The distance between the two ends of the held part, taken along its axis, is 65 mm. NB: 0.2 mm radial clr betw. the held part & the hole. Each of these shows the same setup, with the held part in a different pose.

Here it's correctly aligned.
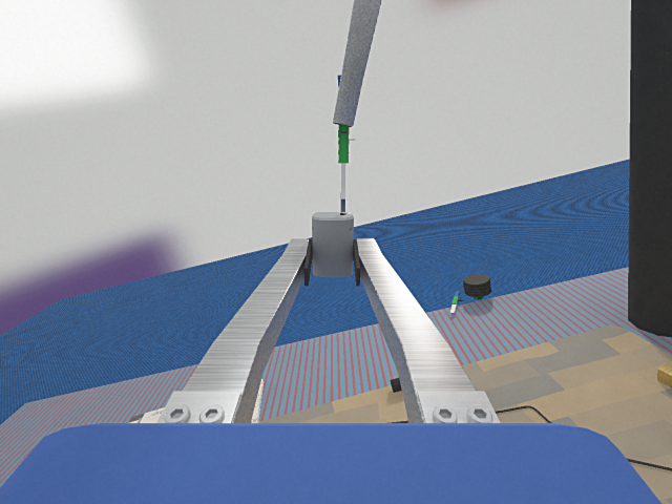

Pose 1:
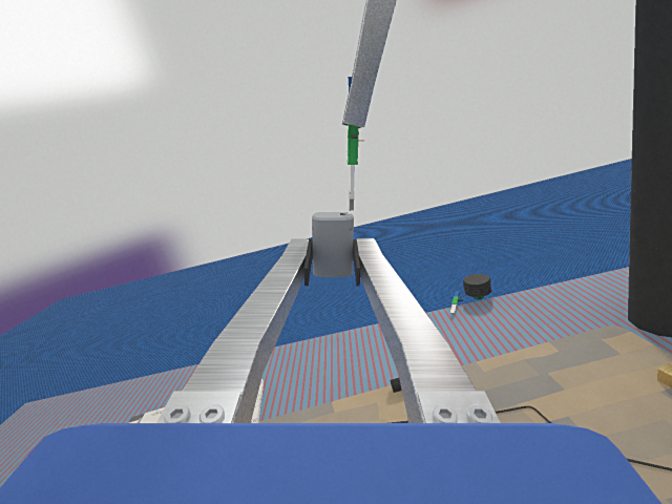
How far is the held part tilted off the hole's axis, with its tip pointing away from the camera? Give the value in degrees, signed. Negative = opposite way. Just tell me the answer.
9.6

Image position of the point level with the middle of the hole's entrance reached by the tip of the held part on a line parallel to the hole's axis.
[351, 211]

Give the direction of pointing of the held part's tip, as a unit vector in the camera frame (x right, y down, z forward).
[0.00, 0.88, 0.47]

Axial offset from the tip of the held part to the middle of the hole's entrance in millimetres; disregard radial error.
1 mm

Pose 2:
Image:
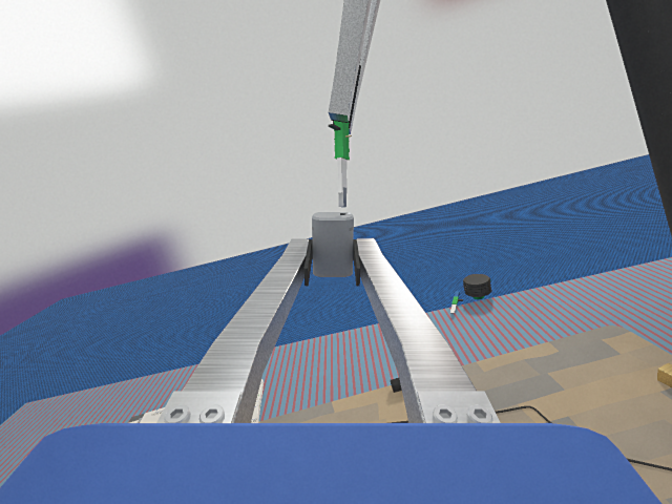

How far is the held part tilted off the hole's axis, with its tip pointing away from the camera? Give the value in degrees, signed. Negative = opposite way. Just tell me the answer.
-16.6

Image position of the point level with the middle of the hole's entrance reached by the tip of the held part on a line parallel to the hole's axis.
[343, 214]

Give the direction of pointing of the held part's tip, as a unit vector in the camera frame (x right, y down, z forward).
[0.02, 1.00, 0.03]

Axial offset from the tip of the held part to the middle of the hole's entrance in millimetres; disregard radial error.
4 mm

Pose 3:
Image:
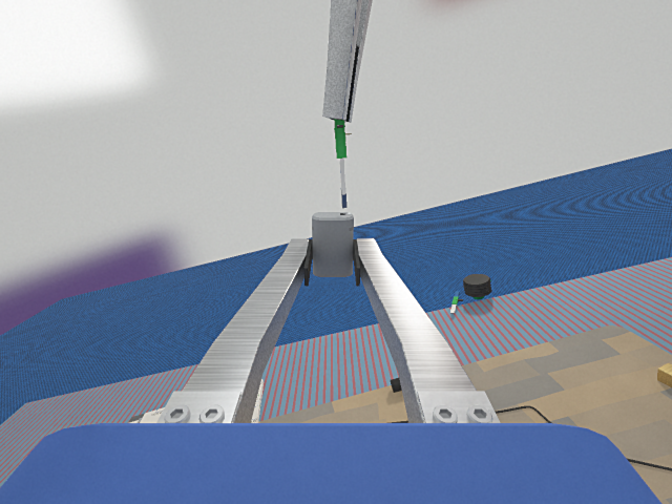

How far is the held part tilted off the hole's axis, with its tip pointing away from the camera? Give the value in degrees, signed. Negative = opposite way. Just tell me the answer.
-1.5

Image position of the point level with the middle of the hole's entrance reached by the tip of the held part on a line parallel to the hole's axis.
[344, 214]

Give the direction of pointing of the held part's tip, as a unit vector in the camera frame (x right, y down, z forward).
[0.07, 0.95, 0.29]

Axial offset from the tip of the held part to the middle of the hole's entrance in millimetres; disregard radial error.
4 mm

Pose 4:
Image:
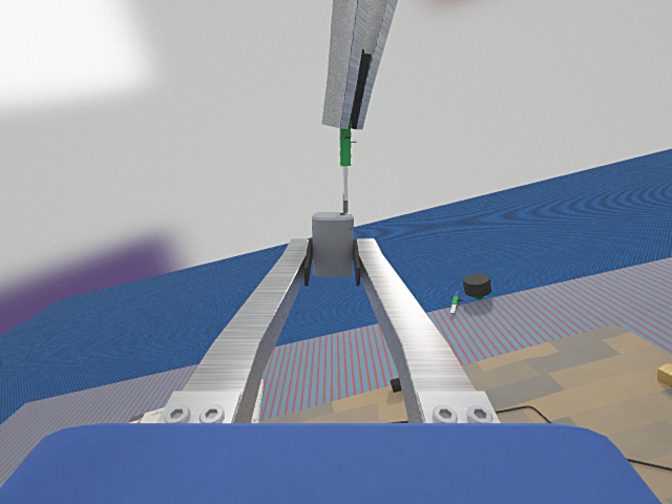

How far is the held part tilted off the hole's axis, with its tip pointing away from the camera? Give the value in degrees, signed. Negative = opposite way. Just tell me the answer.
6.1

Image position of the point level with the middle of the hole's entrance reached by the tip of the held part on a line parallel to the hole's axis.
[345, 212]

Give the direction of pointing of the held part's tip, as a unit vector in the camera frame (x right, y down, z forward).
[0.01, 0.91, 0.42]

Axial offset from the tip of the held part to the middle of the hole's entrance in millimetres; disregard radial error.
0 mm

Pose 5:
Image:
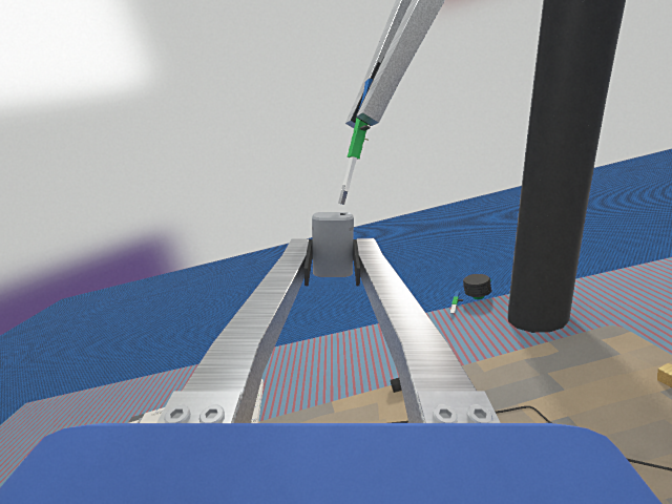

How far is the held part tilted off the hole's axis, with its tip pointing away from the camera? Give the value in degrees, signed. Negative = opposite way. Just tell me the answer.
-11.8

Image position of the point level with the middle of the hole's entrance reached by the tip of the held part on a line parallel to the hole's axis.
[341, 212]

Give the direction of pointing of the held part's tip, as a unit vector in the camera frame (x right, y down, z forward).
[-0.25, 0.96, 0.12]

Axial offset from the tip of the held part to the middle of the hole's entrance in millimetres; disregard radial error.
5 mm

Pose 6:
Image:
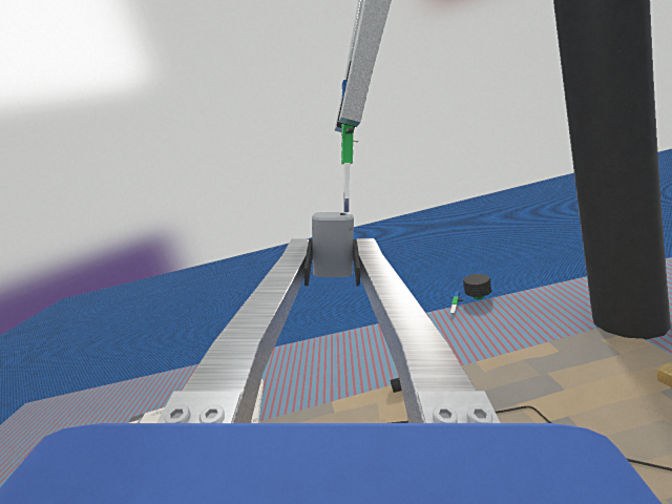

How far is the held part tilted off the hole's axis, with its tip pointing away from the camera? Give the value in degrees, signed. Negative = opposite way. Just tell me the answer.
-10.7

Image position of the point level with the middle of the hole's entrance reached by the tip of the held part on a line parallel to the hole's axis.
[346, 214]

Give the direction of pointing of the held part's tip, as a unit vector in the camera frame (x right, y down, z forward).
[-0.01, 0.99, 0.13]

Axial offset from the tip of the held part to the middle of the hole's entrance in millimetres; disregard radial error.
1 mm

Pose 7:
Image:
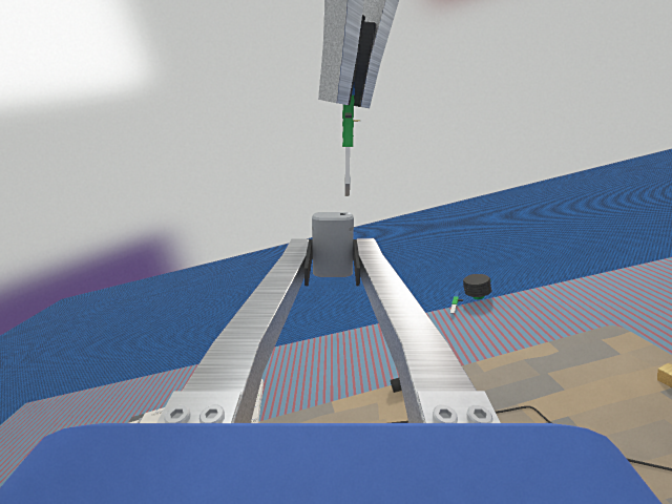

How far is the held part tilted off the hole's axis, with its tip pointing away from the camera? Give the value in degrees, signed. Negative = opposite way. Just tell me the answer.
10.8

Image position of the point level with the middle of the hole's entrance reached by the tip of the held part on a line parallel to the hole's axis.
[347, 214]

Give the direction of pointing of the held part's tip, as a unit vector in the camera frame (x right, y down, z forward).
[0.01, 0.87, 0.49]

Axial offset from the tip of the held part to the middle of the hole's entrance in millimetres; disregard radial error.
11 mm
